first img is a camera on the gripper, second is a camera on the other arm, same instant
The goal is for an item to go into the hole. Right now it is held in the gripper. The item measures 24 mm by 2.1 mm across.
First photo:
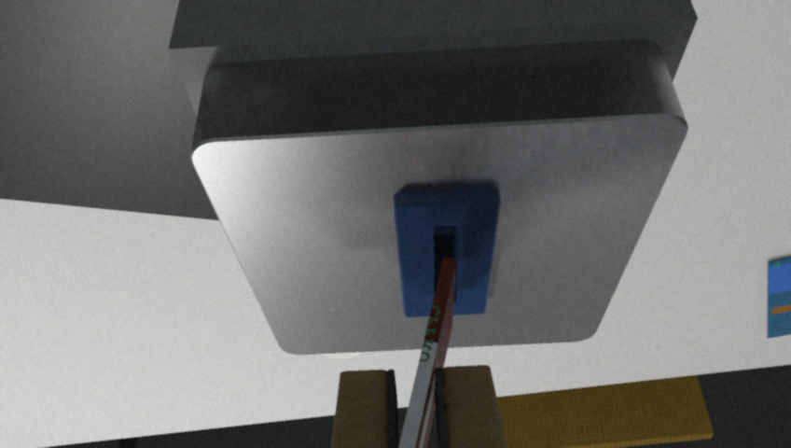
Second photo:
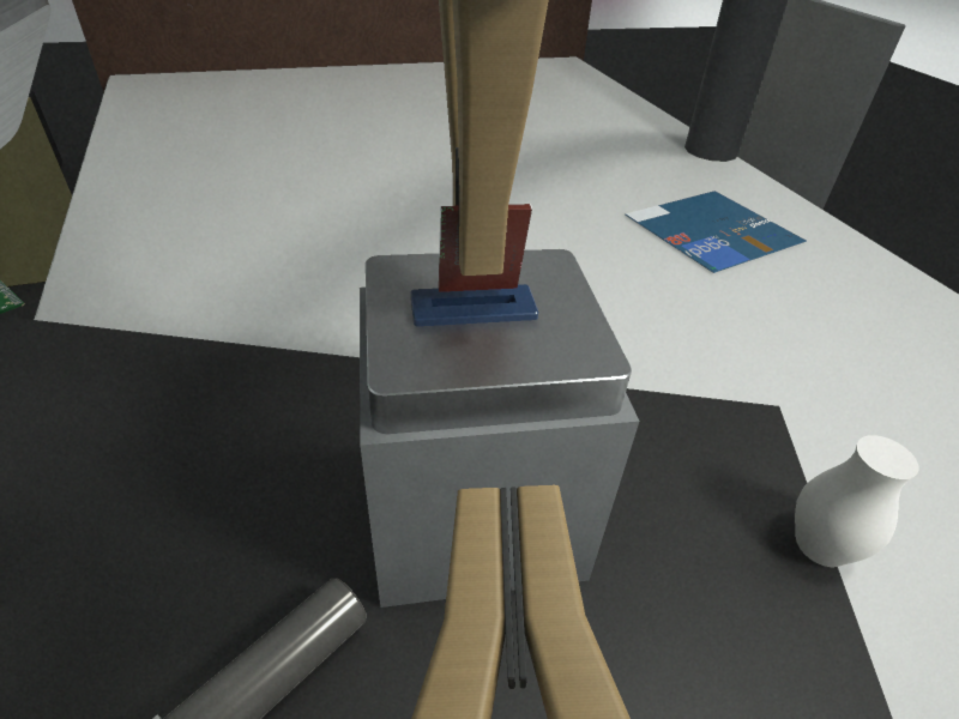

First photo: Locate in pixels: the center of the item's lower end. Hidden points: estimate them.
[448, 294]
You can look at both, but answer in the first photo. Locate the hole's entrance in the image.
[446, 267]
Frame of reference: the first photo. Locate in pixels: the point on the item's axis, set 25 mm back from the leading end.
[416, 438]
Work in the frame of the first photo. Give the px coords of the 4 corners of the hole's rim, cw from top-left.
[433, 226], [460, 224], [456, 301], [434, 303]
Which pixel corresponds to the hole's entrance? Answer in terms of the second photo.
[473, 300]
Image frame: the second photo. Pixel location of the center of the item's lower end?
[478, 287]
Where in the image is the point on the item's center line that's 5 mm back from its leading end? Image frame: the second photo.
[479, 276]
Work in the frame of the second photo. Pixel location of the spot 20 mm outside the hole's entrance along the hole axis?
[476, 243]
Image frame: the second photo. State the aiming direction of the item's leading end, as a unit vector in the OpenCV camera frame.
[-0.09, 0.56, 0.82]
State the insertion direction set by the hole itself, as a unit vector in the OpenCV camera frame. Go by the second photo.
[-0.06, 0.76, 0.65]
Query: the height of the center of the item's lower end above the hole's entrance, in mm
4.6 mm
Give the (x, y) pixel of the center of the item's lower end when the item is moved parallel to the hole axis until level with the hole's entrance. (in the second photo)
[477, 300]
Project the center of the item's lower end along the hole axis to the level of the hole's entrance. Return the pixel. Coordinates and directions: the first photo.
[446, 270]
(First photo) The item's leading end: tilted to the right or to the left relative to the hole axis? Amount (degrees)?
right, 15 degrees
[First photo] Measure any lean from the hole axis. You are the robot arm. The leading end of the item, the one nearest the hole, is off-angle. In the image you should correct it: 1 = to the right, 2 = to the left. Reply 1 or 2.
2
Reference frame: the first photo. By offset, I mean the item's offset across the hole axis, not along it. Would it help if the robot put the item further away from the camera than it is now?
No
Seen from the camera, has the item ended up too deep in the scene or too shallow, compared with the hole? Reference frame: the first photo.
Too deep
